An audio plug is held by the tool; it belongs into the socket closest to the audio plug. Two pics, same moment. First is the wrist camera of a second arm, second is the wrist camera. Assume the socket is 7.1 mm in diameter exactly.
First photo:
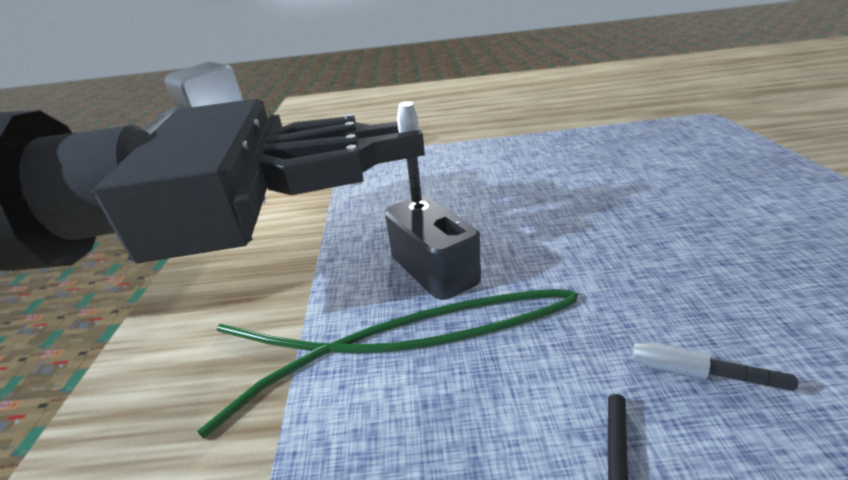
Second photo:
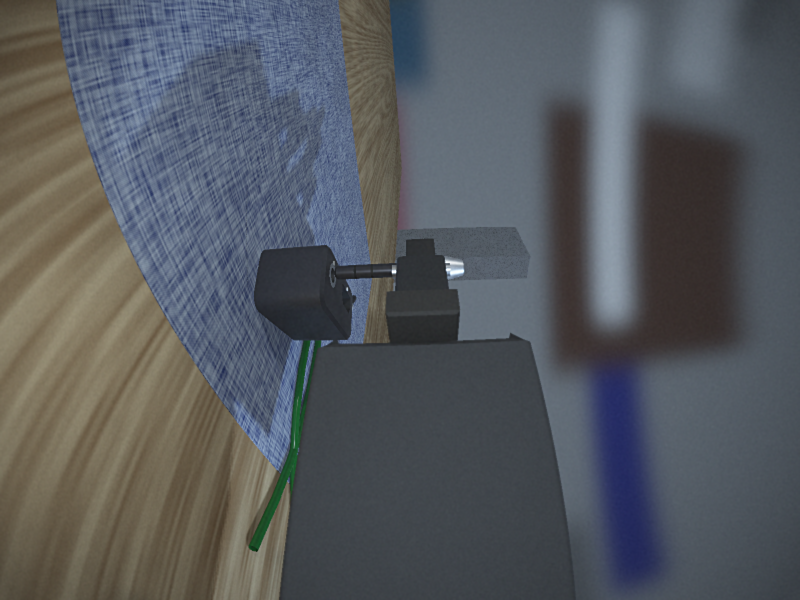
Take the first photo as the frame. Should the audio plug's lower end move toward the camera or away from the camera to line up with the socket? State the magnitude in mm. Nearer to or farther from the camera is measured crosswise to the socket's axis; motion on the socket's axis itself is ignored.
toward, 2.0 mm
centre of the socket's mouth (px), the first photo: (419, 205)
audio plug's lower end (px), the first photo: (416, 201)
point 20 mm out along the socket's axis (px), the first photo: (415, 174)
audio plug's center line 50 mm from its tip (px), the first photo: (407, 117)
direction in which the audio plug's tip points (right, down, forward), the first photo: [0.09, 0.82, 0.56]
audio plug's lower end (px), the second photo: (335, 272)
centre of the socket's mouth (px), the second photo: (332, 275)
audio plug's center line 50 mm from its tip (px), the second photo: (446, 268)
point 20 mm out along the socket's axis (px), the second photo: (375, 273)
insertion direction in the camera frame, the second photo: [-1.00, 0.04, 0.06]
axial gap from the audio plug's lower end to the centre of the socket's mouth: 1.9 mm
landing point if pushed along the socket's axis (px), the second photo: (331, 273)
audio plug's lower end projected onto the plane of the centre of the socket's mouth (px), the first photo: (417, 204)

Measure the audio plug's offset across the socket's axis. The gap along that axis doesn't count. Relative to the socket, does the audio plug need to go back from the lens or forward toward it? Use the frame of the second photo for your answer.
Back from the lens, 2.0 mm.
